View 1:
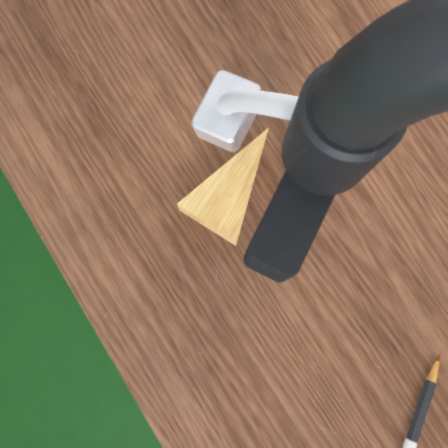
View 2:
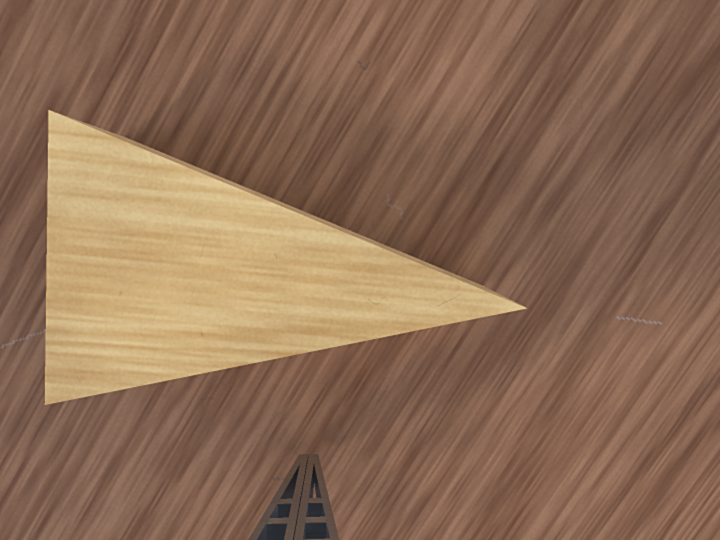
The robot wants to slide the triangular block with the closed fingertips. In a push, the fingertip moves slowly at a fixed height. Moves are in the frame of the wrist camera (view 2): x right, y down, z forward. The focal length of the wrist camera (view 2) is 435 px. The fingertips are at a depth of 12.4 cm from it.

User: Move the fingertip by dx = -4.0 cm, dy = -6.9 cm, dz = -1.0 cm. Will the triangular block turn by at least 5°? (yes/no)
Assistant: yes

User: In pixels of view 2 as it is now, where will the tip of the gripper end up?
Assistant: (151, 216)

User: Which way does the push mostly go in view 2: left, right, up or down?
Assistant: up

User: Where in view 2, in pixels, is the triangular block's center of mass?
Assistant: (231, 270)
